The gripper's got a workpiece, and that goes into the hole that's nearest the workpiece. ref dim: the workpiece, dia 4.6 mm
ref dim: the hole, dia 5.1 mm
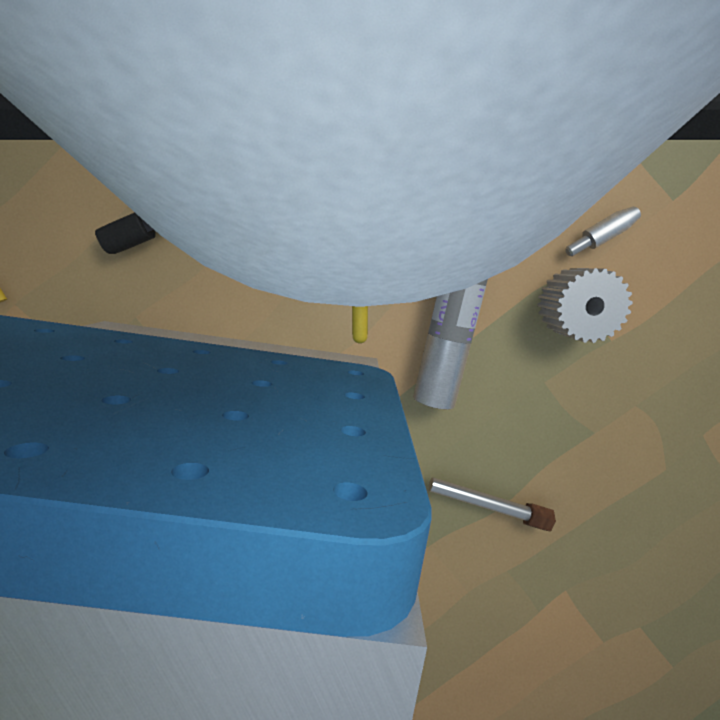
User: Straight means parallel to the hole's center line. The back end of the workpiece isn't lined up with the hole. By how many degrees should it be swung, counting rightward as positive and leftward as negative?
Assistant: +8°

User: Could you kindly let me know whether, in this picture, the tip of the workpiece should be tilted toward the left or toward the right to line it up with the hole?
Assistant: The tip should be tilted toward the left.

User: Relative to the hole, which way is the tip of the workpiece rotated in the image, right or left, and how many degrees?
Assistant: Right, 8 degrees
